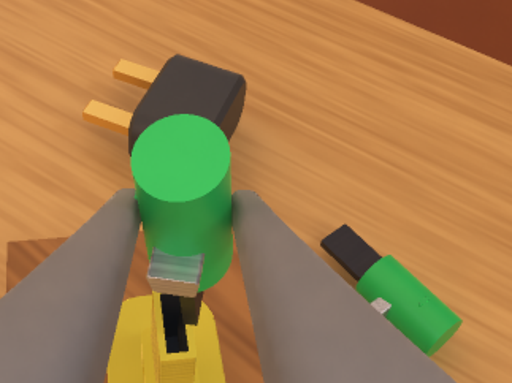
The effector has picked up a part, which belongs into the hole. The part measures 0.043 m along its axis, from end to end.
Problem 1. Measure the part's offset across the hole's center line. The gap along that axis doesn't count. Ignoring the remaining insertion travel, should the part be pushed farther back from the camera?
No.
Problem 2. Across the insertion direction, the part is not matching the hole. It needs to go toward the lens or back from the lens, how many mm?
Toward the lens, 2.3 mm.
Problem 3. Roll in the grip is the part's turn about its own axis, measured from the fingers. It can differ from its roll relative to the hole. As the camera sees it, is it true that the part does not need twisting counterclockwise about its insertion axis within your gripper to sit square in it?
No
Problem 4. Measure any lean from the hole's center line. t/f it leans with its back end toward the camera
true
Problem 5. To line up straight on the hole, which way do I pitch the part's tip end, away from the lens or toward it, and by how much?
Toward the lens, 4°
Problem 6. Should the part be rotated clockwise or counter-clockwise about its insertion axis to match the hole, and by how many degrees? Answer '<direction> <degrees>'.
counter-clockwise 18
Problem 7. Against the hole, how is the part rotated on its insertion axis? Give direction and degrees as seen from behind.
Clockwise 18°
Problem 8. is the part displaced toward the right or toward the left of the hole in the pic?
toward the right
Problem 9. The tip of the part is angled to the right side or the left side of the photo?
It is angled to the right side.
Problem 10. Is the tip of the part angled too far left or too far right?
Too far right
